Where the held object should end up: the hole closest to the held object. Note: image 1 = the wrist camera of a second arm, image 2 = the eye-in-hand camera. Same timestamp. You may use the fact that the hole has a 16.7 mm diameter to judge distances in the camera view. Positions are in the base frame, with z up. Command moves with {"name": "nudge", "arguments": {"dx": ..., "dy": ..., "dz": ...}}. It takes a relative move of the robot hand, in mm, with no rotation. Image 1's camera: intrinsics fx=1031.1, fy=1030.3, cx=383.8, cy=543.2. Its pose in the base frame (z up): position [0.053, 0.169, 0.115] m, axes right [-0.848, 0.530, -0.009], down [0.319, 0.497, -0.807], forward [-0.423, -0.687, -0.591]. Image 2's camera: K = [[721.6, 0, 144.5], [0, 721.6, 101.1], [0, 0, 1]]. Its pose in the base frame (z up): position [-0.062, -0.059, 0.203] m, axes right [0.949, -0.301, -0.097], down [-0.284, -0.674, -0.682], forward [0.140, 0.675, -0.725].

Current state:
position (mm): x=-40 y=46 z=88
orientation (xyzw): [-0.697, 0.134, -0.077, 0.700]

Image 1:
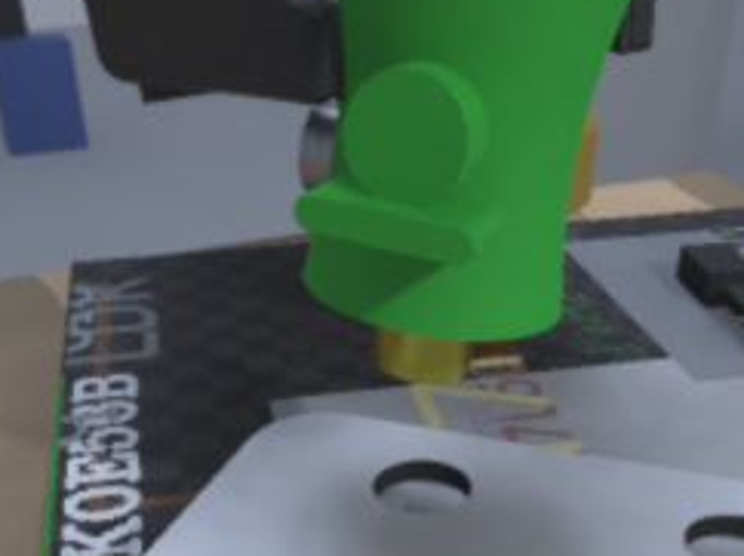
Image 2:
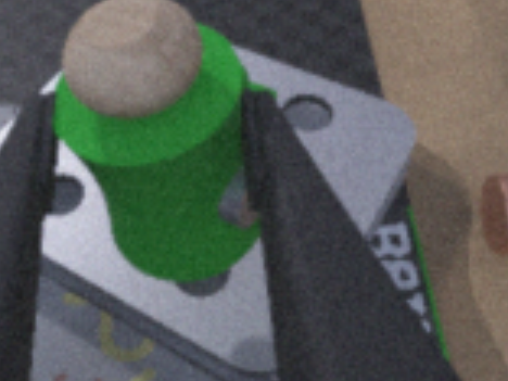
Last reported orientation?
[-0.697, 0.134, -0.077, 0.700]
